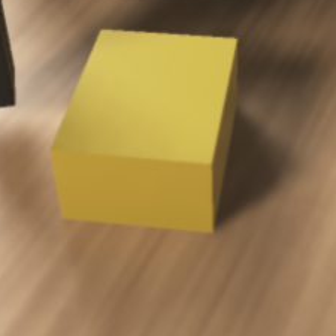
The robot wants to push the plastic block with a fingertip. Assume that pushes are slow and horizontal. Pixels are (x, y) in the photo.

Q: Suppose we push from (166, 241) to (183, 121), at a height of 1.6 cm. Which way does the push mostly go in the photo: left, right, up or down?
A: up

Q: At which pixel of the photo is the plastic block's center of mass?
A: (153, 124)

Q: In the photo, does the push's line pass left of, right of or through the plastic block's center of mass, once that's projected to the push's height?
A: Right of it

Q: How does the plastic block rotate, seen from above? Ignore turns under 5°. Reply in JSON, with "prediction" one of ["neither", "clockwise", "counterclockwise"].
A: {"prediction": "counterclockwise"}
